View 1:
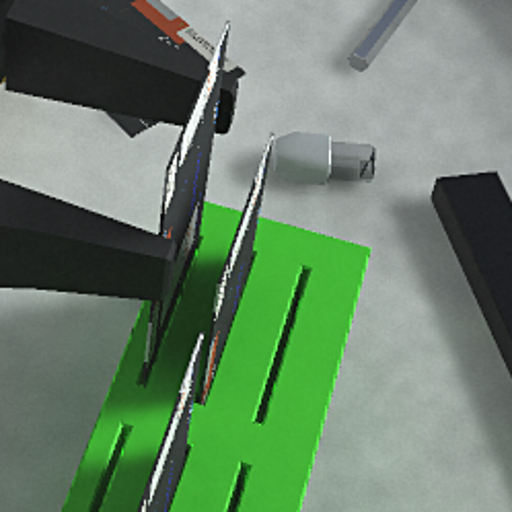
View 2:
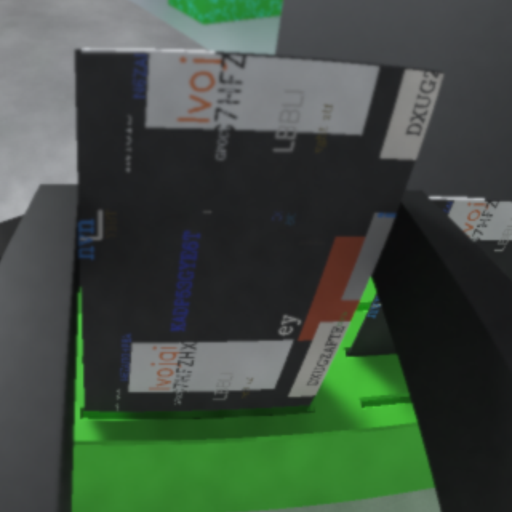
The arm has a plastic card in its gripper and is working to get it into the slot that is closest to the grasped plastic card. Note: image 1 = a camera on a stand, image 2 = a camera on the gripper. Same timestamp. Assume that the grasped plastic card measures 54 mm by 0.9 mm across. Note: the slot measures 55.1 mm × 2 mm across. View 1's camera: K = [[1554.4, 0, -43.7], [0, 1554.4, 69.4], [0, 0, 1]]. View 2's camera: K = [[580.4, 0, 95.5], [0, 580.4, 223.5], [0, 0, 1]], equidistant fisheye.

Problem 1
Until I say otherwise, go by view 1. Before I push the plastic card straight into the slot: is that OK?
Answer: Yes. It's lined up and straight, so slide it straight in.
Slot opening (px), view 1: x=170, y=307
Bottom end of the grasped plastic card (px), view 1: x=172, y=304
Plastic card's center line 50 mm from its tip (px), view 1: x=187, y=188
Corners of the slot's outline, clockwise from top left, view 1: x=193, y=236, x=200, y=238, x=145, y=384, x=138, y=382
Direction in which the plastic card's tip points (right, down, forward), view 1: [0.02, 0.71, 0.71]
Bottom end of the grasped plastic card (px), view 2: x=200, y=409
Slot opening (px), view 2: x=200, y=412
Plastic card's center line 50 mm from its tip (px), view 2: x=238, y=252
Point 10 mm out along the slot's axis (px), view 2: x=207, y=389
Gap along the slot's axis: 1.2 mm
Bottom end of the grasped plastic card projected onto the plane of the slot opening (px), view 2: x=200, y=411
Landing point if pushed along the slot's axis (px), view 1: x=171, y=306

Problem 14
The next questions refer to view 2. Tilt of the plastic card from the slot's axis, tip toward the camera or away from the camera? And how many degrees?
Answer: 0.0°

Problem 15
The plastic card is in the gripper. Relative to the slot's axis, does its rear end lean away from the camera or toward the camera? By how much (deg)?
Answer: 0.0°

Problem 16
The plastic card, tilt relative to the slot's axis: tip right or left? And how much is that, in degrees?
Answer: 0.0°

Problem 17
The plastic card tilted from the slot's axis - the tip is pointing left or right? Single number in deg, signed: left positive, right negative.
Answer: 0.0
